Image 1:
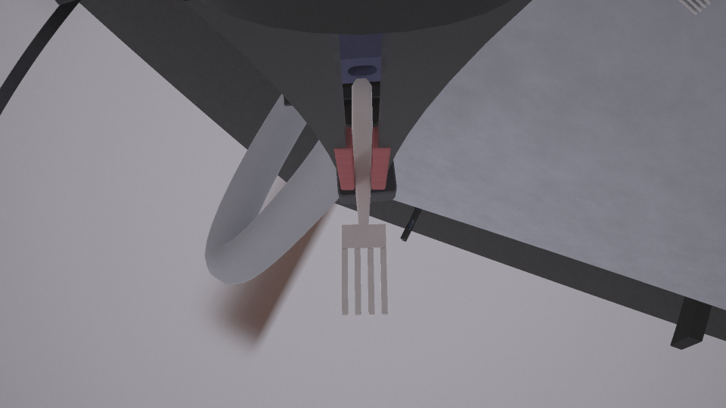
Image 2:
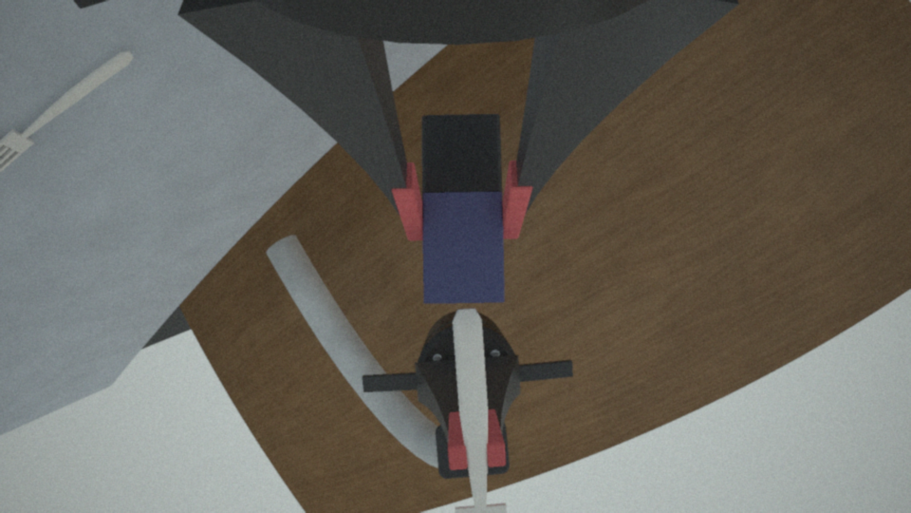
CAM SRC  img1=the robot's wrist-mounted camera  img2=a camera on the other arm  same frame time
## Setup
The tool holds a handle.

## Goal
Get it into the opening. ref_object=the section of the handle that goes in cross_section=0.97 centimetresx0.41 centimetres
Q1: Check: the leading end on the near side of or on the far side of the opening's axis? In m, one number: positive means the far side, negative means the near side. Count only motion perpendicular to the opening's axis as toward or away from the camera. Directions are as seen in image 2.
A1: -0.0044
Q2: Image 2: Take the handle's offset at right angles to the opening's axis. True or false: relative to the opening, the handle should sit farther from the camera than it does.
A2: True
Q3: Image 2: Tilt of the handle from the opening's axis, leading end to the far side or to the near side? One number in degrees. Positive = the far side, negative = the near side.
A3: -1
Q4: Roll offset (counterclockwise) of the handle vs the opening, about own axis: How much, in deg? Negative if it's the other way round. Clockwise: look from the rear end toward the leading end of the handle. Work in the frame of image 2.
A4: -1
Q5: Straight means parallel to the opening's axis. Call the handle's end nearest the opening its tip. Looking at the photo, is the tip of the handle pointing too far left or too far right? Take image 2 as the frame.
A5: It's pointing too far left.
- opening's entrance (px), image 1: (362, 70)
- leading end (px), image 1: (361, 79)
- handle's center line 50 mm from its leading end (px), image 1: (362, 174)
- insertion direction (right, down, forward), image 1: [-0.07, -0.96, 0.28]
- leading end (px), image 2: (466, 308)
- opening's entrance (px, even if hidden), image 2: (464, 301)
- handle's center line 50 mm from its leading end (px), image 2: (476, 449)
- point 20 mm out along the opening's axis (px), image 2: (465, 358)
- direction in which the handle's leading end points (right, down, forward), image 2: [-0.07, -1.00, 0.02]
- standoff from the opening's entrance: 0.0024 m
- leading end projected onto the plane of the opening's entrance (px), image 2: (466, 301)
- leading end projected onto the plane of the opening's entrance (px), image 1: (361, 75)
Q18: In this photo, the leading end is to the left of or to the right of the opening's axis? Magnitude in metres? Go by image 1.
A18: left, 0.0008 m
